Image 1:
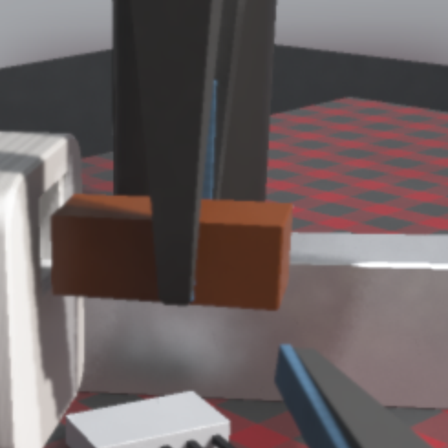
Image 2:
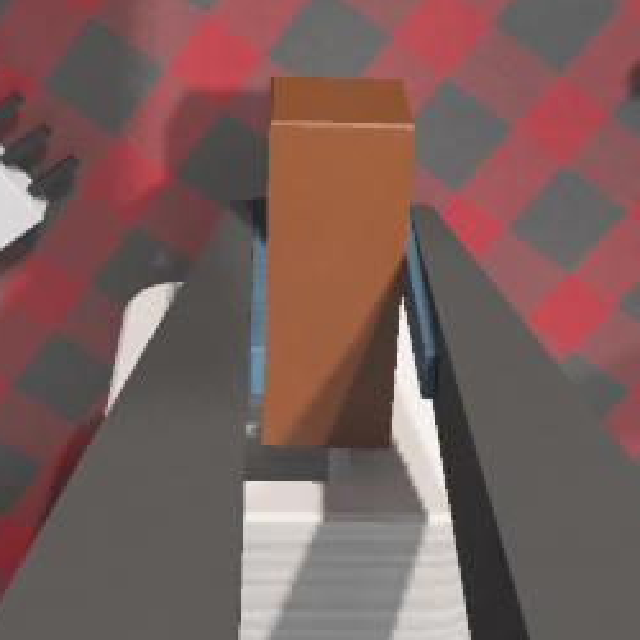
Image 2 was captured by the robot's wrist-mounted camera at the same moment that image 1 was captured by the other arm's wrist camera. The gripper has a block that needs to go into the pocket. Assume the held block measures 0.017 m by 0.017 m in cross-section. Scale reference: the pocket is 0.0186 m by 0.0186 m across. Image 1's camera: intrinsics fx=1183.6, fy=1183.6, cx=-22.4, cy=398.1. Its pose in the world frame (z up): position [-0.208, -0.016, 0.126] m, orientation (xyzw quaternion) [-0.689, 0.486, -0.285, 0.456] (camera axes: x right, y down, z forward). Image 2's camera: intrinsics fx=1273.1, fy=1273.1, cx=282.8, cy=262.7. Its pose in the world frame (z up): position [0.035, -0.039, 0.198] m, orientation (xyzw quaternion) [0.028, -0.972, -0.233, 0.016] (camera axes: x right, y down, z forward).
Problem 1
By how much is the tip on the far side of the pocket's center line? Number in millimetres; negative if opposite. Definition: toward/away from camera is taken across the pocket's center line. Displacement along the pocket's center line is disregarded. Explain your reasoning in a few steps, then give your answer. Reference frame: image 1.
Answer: Image 1: tip at (61, 243), pocket at (55, 233)
Image 2: tip at (323, 413), pocket at (269, 434)
Let g be the gap along the axis, d the offset away from image 1's camera, and s the offset downward in image 1
s ≈ 2.1 mm
In image 1 it looks 1.6 mm out along the axis: 0.96 g + 0.27 d = 1.6
In image 2 it looks 7.4 mm across the axis (right is positive): -0.96 d + 0.29 s = 7.4
Solving: g = 3.7 mm, d = -7.1 mm
=> -7.1
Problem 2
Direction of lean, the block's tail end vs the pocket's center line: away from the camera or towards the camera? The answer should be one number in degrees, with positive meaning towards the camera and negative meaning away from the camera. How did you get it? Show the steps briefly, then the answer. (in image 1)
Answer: If it were straight, the block would be seen about 75° from end-on
It's seen about 75° from end-on
Its tail end leans 75 - 75 = 0°
=> 0
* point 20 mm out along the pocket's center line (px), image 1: (146, 238)
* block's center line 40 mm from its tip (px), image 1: (255, 254)
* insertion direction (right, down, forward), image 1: [-0.94, -0.10, 0.32]
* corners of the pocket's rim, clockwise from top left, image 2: (205, 396), (332, 398), (339, 474), (200, 473)
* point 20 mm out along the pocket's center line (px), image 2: (272, 309)
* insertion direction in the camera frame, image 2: [-0.03, 0.89, 0.45]
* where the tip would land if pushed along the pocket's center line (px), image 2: (322, 435)
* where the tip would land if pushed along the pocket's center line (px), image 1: (45, 242)
